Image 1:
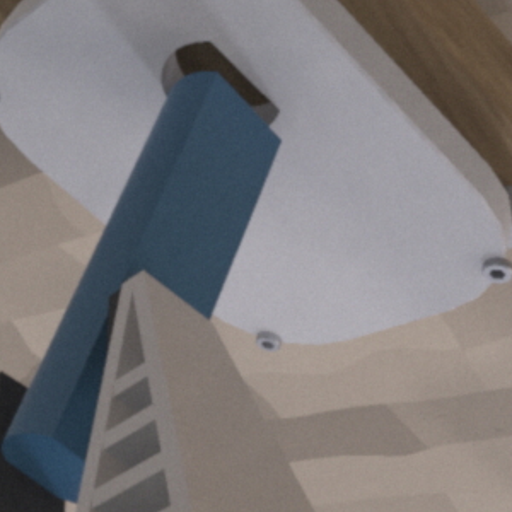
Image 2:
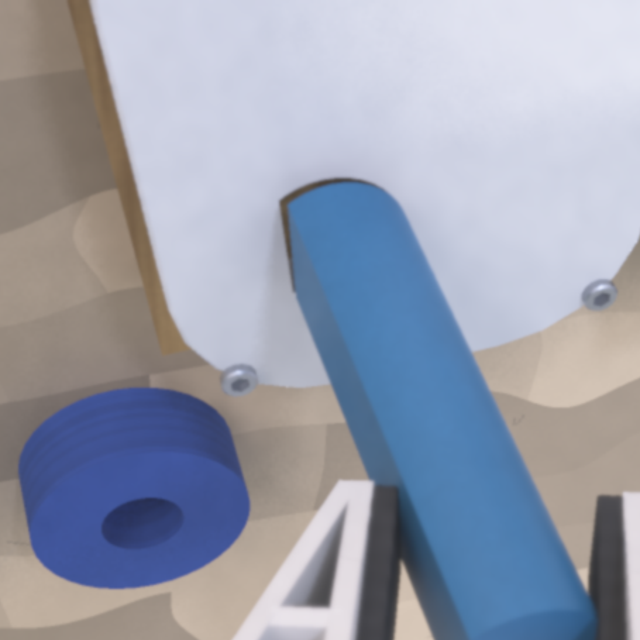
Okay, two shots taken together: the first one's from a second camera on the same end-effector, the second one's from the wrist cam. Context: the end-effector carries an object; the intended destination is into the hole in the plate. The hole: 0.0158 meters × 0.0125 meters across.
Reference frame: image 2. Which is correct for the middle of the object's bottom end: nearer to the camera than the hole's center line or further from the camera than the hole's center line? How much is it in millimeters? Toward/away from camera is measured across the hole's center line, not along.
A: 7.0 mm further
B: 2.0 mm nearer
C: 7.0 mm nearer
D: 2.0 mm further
B

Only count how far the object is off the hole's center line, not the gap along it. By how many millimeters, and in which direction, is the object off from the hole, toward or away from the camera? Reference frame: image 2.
2.0 mm toward the camera

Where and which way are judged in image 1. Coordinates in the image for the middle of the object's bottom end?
[224, 118]

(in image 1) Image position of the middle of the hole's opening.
[220, 90]

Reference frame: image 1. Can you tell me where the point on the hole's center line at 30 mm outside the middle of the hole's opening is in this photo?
[144, 272]

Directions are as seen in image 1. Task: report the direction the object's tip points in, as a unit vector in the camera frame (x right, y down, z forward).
[0.36, -0.81, 0.46]

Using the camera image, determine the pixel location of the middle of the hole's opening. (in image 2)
[329, 238]

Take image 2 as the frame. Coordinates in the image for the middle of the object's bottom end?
[334, 243]

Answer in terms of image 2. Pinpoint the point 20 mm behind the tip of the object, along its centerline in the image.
[396, 386]

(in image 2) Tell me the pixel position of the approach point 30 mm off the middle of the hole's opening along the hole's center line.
[410, 457]

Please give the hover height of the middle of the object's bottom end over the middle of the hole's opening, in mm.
3.0

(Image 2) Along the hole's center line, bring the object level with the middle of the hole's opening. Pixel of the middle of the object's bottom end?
[327, 223]

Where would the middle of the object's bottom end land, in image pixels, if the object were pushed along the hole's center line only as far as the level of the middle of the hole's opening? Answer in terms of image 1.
[231, 101]

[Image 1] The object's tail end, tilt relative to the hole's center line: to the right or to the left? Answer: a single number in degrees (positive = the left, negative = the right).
1
